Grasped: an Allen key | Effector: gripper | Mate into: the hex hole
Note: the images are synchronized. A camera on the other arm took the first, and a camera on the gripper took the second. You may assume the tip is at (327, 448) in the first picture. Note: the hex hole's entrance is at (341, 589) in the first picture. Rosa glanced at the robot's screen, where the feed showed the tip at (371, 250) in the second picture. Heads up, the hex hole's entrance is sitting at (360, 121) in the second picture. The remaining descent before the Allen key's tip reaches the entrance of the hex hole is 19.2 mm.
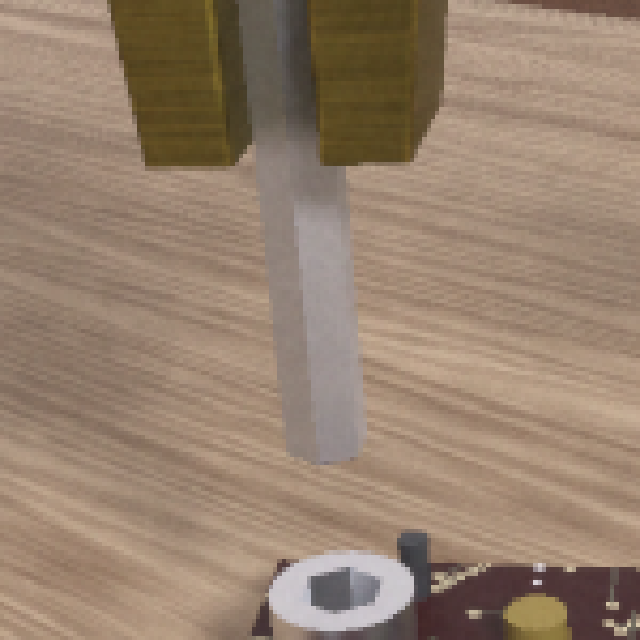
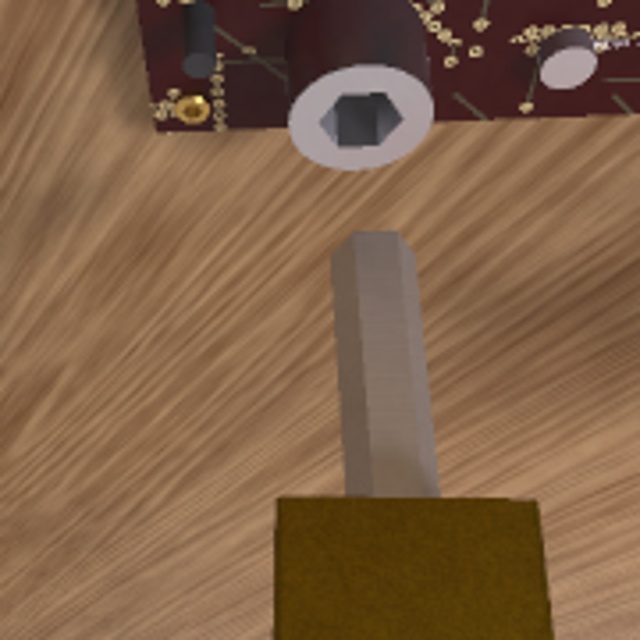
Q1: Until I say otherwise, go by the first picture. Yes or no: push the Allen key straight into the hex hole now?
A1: Yes. It's lined up and straight, so push it straight in.
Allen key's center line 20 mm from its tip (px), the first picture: (312, 285)
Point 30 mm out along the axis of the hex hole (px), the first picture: (318, 362)
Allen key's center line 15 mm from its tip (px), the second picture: (381, 363)
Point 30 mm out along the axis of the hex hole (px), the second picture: (378, 331)
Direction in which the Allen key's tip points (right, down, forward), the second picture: [-0.02, -0.92, 0.40]
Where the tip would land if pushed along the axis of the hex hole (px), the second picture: (360, 121)
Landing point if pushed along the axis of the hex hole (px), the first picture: (341, 589)
